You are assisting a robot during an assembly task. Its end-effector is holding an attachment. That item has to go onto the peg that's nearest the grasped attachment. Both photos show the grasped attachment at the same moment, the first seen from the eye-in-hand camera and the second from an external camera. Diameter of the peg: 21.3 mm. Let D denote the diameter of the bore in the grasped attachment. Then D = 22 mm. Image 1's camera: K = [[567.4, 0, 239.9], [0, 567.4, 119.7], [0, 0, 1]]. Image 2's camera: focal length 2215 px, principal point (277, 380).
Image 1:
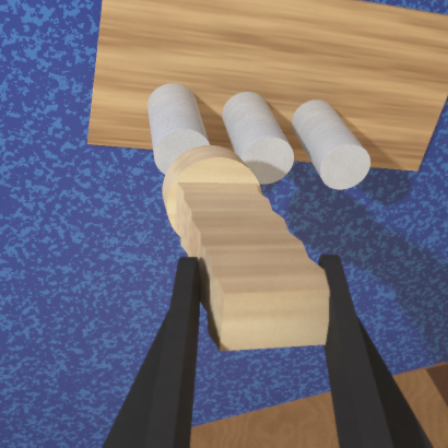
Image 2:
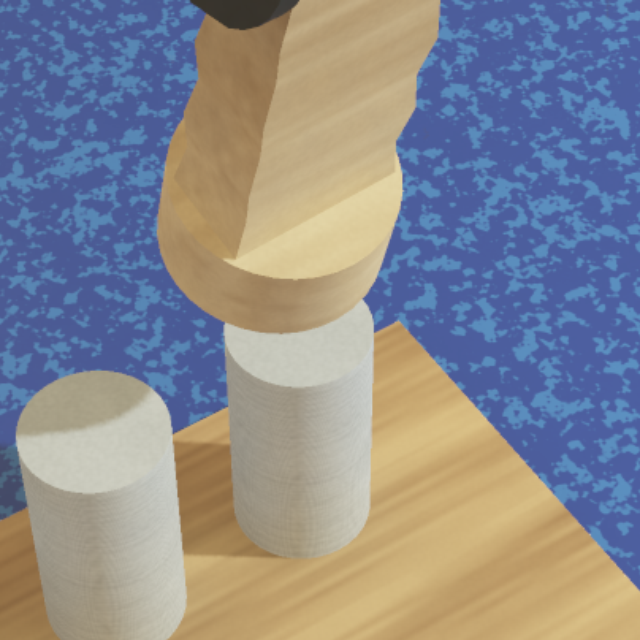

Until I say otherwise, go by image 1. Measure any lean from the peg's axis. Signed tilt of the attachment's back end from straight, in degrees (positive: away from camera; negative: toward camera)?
-14°
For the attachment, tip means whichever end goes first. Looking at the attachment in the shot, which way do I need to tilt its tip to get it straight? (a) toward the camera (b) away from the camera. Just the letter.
a
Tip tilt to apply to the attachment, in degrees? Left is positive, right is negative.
-5°
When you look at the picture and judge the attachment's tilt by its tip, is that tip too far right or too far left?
The tip is too far left.
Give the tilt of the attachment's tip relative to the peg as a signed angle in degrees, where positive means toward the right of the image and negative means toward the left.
-5°
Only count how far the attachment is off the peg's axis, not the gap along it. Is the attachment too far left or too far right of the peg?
right
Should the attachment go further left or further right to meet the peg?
left
